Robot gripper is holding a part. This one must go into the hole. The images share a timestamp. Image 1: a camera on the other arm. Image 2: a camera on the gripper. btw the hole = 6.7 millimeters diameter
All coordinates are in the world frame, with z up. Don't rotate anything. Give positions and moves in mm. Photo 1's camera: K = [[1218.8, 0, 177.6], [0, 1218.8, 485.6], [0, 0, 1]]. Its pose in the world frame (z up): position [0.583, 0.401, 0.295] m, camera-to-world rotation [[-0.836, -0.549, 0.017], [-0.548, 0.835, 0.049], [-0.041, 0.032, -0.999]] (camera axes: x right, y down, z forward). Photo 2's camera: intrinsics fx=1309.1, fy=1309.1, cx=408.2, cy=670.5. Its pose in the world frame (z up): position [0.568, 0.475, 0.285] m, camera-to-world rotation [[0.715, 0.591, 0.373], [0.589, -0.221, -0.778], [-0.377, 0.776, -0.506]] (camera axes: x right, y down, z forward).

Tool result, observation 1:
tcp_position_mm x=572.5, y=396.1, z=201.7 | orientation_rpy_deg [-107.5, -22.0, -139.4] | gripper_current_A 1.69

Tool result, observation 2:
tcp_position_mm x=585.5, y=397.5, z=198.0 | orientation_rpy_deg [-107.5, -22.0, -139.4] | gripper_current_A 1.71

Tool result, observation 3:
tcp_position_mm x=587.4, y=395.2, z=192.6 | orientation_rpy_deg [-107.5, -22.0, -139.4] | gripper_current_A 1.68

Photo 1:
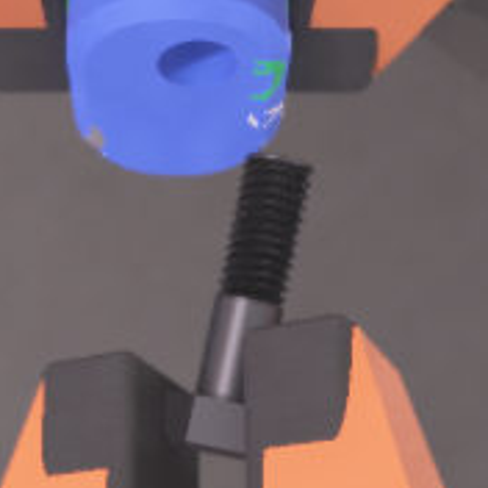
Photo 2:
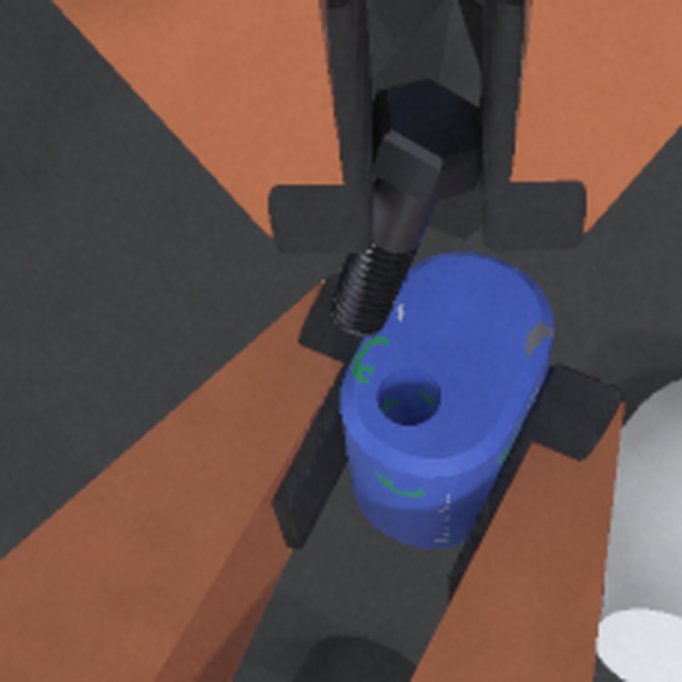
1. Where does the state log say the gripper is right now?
x=587.4, y=395.2, z=192.6

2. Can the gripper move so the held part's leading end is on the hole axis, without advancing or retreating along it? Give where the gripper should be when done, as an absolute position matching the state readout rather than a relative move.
x=593.3, y=398.2, z=195.3
